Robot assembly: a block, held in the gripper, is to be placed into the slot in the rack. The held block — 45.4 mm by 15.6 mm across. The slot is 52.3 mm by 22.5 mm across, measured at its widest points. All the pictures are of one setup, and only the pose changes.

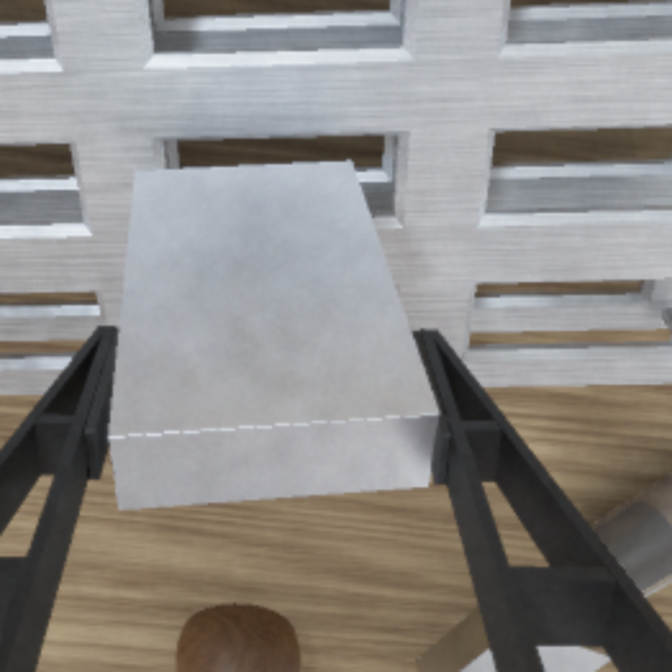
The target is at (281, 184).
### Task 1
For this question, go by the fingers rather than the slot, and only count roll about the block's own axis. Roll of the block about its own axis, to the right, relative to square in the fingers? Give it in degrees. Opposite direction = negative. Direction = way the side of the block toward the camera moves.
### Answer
0
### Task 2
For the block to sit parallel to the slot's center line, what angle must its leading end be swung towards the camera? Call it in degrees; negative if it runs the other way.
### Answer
0
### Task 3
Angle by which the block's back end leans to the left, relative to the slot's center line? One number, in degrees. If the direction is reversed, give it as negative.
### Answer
-5

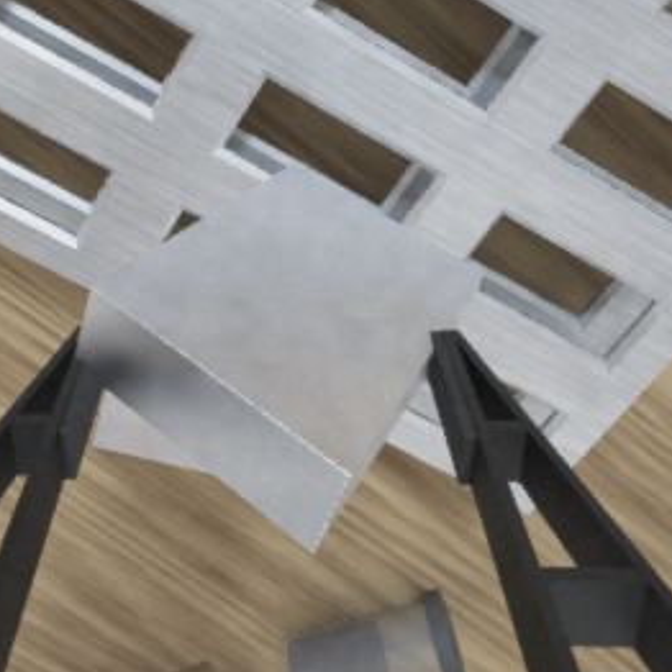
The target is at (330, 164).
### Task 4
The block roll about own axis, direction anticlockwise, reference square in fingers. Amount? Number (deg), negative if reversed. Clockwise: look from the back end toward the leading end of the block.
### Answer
-19
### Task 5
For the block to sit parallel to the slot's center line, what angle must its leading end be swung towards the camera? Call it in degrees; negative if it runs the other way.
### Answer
+11
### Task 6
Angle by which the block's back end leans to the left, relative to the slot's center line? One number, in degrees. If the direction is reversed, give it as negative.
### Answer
+28

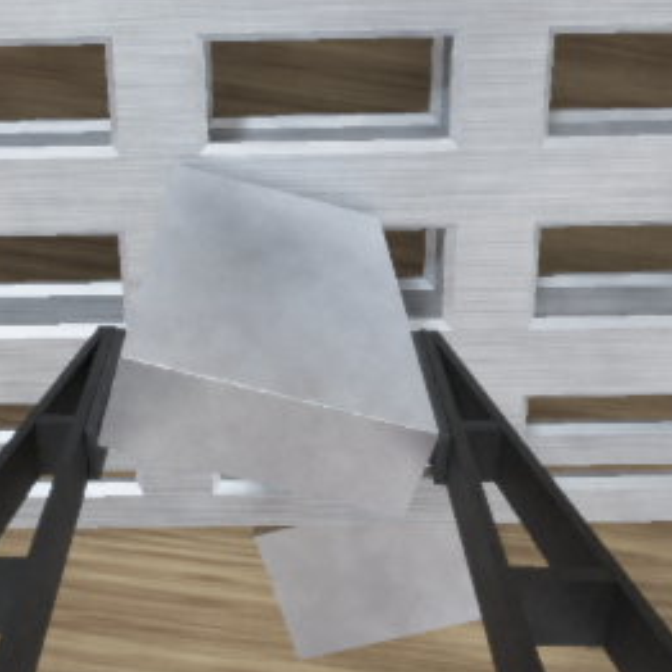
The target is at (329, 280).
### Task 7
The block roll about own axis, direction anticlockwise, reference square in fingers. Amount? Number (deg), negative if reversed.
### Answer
-16
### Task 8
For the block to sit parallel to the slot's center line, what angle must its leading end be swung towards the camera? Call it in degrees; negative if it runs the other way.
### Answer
-4
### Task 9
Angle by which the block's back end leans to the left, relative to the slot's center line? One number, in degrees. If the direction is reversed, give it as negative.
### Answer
+1

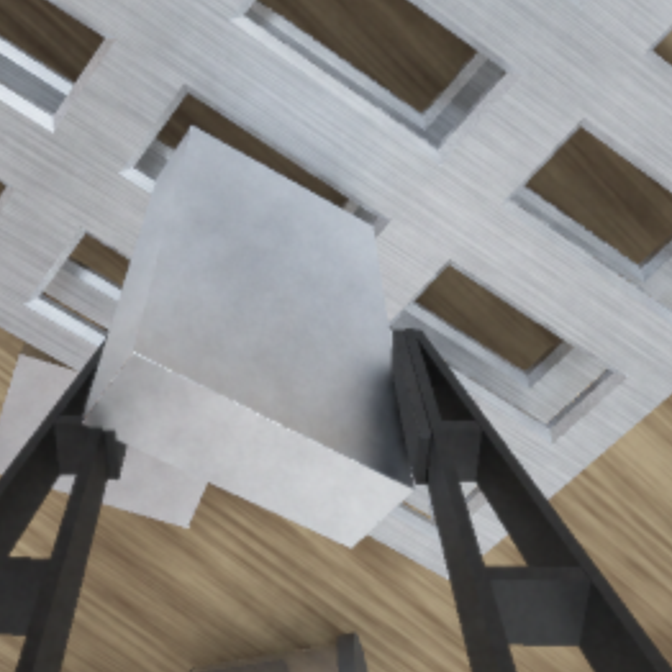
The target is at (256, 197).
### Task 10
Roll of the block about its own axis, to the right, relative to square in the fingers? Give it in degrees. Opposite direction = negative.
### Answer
+32
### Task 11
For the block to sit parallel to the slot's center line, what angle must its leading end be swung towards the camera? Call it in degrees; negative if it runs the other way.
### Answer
-4
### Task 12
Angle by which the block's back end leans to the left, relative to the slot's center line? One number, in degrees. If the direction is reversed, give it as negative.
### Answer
+1

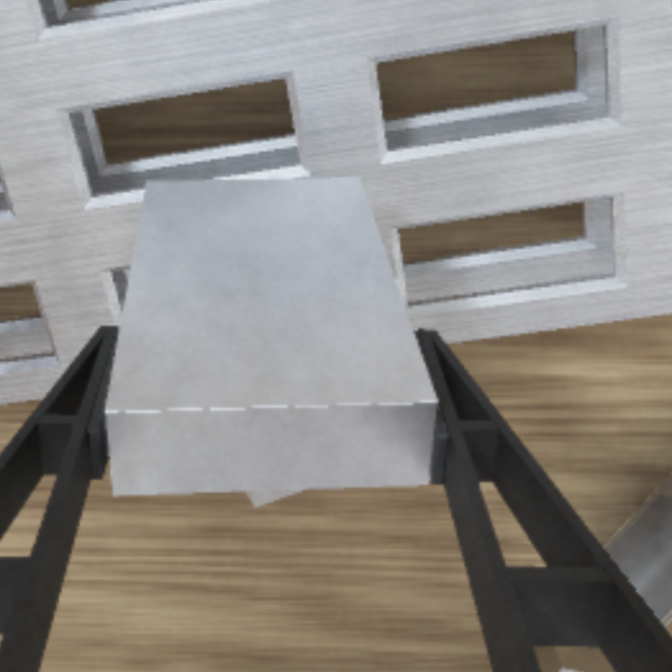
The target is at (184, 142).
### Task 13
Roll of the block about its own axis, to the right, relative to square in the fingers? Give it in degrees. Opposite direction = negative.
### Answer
0
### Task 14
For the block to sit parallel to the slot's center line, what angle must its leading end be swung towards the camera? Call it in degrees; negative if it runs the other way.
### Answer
-3
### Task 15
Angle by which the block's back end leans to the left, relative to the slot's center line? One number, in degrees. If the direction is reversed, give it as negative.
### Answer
-4

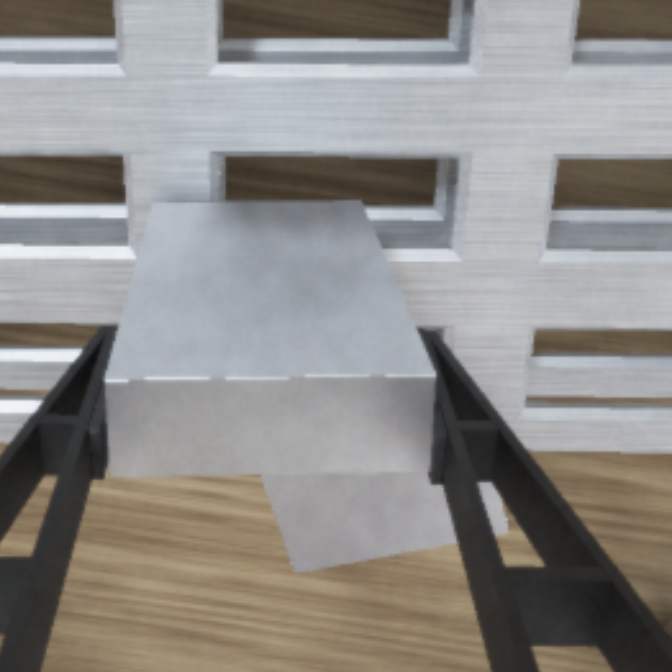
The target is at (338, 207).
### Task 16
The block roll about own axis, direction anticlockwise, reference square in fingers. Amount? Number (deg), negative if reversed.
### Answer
0
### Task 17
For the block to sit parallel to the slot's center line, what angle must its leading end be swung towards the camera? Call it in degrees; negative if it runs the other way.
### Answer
+5
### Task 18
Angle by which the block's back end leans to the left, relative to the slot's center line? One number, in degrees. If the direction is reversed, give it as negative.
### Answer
-3
